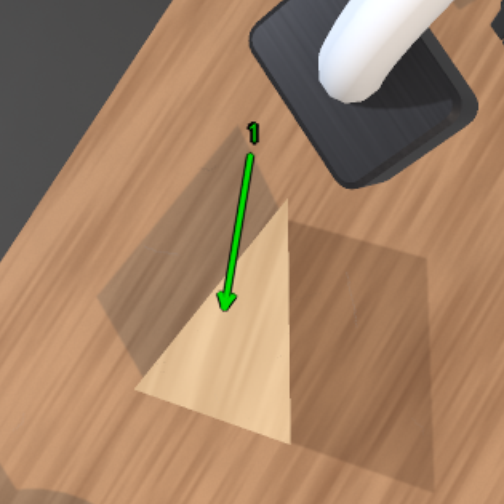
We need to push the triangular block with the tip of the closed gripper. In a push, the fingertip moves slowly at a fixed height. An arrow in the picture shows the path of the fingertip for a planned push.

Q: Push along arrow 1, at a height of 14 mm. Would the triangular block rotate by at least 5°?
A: Yes
